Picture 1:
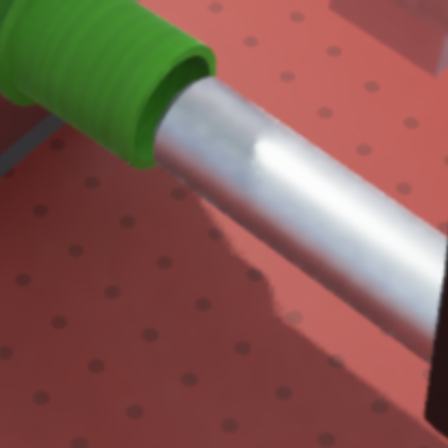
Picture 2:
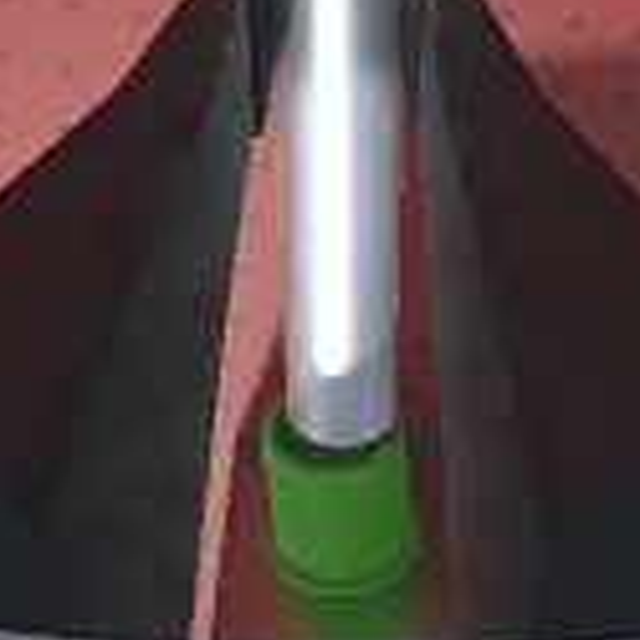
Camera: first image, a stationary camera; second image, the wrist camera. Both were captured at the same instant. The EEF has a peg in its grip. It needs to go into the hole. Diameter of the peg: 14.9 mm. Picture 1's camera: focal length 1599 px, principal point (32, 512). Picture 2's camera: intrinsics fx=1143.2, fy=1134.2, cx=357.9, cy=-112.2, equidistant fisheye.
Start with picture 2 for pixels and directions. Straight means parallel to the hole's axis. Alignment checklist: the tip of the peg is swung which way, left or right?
left

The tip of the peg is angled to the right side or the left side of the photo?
It is angled to the left side.

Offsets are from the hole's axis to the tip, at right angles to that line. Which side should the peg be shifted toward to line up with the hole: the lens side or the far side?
the far side

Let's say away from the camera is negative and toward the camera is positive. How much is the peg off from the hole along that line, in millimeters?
+1 mm

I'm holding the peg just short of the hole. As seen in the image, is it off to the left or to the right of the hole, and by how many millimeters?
To the right, 1 mm

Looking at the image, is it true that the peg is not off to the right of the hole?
No

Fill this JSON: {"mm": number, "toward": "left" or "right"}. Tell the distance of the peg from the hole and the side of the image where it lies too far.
{"mm": 1, "toward": "right"}
